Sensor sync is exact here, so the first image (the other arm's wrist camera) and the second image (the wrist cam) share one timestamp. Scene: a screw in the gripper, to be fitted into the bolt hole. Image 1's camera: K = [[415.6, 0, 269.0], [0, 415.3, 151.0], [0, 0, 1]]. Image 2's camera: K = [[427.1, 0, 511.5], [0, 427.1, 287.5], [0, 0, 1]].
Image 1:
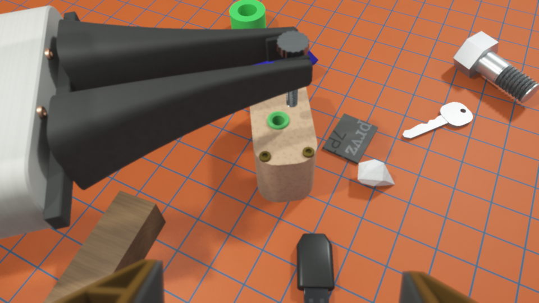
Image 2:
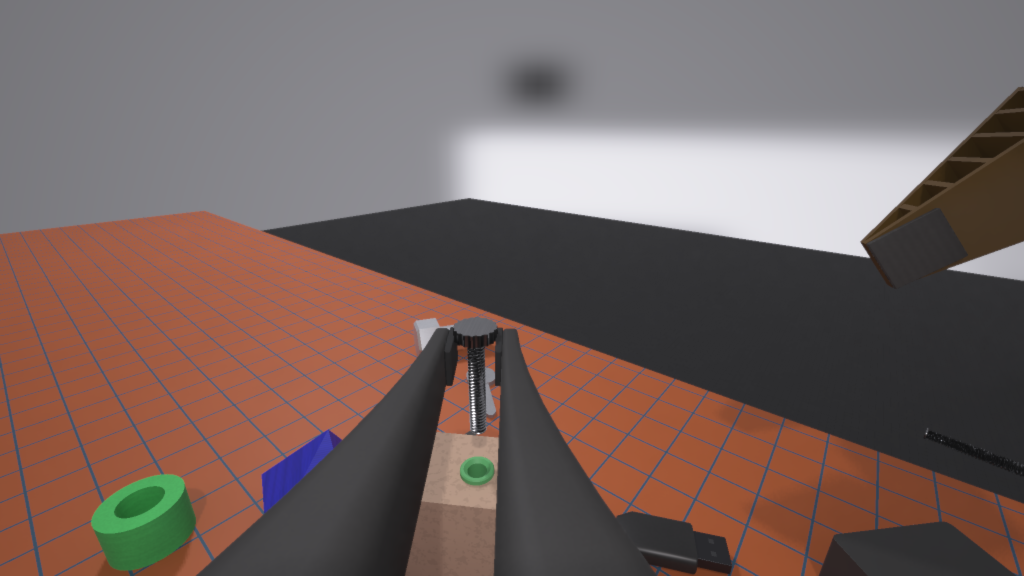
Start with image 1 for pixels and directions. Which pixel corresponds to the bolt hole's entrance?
[278, 118]

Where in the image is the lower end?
[291, 103]

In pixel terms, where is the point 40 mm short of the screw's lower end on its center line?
[293, 42]

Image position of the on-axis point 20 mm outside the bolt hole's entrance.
[277, 93]

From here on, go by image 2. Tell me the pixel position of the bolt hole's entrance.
[477, 467]

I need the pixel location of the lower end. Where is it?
[478, 429]

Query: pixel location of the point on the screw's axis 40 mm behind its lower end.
[475, 327]

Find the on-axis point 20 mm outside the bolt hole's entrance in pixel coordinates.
[476, 420]

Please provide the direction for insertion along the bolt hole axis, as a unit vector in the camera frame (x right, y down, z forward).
[-0.01, 0.94, 0.35]

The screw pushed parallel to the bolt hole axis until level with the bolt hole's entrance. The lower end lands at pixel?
[478, 452]

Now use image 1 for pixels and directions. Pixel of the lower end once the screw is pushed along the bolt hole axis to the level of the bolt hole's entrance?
[291, 116]

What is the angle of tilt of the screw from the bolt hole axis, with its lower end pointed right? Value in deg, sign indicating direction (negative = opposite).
0

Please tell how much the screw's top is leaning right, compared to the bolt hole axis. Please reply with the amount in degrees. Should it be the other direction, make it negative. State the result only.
0

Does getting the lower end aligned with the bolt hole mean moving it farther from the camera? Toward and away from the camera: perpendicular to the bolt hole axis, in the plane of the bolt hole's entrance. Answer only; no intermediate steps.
No

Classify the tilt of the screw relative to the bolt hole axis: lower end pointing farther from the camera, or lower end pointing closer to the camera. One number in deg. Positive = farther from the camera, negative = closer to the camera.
0

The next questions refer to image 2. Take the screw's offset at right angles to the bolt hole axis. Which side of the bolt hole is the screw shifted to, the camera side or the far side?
The far side, 7.4 mm.

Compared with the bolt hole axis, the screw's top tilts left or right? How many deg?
0°
